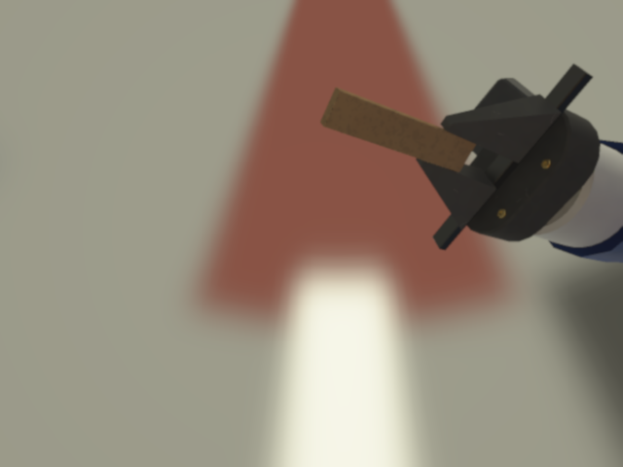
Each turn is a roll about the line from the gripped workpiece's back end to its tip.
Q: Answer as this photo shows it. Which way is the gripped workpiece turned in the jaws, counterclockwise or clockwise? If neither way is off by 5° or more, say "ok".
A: Counterclockwise
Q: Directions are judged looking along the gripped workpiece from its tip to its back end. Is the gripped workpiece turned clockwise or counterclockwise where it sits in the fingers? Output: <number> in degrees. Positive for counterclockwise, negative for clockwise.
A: 10
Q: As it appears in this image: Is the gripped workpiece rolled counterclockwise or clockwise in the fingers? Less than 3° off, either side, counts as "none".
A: Counterclockwise
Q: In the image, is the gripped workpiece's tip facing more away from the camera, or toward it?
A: Toward
